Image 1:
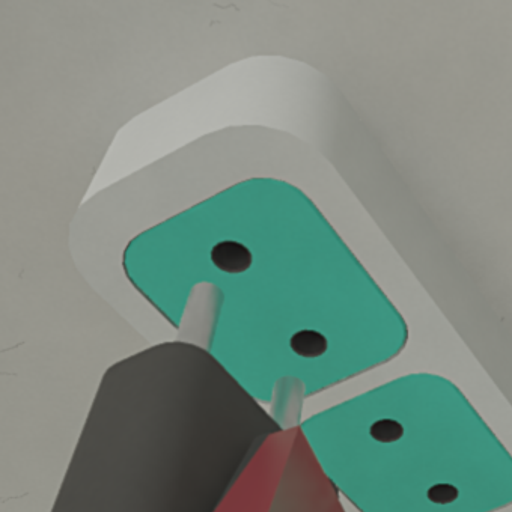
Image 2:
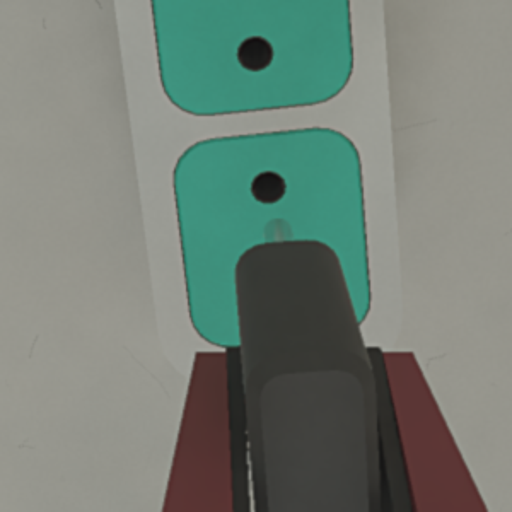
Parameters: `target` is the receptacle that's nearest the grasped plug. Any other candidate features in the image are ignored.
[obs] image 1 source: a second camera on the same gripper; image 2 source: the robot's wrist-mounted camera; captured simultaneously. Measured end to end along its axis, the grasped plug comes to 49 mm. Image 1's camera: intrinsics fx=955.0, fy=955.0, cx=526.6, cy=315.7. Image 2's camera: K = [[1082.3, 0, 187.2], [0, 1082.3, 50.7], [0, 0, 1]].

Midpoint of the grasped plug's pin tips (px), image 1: [250, 340]
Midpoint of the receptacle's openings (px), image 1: [271, 302]
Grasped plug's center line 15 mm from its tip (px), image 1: [234, 418]
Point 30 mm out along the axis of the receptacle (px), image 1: [241, 451]
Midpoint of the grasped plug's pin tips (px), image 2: [281, 286]
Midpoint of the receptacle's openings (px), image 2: [273, 241]
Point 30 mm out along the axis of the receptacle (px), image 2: [290, 336]
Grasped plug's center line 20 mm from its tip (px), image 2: [293, 356]
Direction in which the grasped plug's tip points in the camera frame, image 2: [0.00, -0.27, 0.96]
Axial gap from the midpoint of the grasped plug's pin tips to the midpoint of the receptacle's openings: 0.011 m
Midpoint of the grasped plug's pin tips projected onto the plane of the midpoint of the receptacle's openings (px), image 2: [275, 254]
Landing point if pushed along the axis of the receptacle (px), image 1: [261, 291]
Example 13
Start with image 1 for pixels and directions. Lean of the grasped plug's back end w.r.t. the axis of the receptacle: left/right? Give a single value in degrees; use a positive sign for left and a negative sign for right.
0
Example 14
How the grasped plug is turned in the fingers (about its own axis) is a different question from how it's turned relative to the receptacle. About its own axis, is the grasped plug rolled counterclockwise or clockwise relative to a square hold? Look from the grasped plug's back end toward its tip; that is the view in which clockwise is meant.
Counterclockwise
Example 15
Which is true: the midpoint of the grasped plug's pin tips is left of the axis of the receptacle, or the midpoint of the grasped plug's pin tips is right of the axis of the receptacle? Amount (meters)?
0.002 m left
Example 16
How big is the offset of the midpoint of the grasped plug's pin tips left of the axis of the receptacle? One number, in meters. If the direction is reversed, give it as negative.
0.002
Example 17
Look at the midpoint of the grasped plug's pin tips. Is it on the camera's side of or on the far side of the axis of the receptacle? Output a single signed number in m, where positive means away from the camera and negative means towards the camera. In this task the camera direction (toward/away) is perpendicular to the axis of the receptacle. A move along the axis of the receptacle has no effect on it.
-0.002
